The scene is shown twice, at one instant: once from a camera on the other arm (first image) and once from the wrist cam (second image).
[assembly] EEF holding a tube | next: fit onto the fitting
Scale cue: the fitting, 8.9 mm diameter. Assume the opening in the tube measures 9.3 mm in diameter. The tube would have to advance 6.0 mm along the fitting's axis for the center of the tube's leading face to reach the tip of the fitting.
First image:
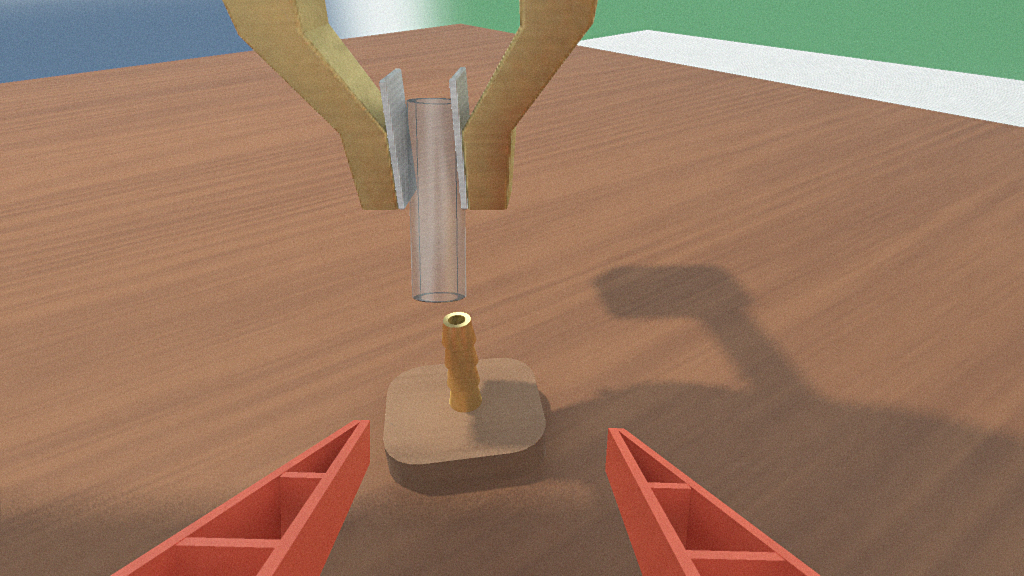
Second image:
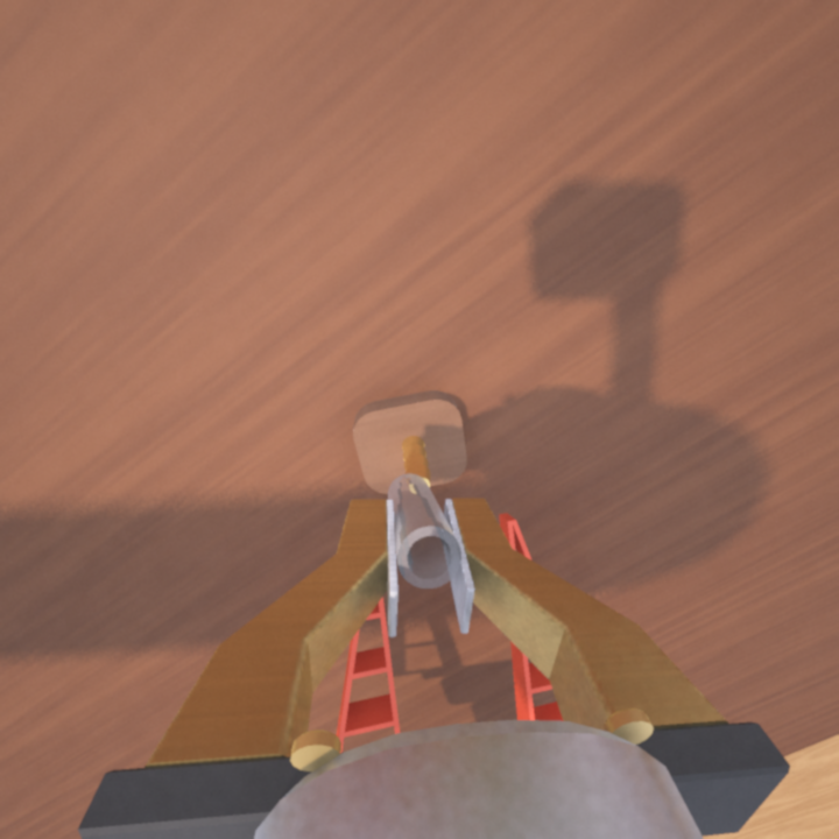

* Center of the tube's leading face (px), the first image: (439, 297)
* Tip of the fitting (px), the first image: (456, 319)
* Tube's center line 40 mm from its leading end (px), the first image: (436, 131)
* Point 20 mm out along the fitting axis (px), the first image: (448, 249)
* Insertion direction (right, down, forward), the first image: [0.04, 0.85, 0.52]
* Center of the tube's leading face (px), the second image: (408, 494)
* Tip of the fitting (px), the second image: (419, 485)
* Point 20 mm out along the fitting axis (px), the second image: (425, 525)
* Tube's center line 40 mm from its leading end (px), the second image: (425, 544)
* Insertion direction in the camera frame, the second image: [-0.09, -0.44, 0.89]
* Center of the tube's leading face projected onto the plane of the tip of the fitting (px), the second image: (407, 483)
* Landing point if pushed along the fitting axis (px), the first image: (441, 317)

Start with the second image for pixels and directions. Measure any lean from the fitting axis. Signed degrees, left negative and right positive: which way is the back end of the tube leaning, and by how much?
+3.8°

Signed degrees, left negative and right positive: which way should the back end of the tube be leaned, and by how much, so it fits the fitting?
-3.8°

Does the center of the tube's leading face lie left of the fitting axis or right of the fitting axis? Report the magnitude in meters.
Left, 0.0038 m

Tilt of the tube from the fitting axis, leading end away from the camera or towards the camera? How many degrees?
Away, 19.8°

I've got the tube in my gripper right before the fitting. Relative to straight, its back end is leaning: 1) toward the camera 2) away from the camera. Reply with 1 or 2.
1

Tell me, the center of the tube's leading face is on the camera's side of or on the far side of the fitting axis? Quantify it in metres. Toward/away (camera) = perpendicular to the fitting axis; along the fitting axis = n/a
Camera's side, 0.0017 m

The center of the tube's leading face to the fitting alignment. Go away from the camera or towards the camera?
Away
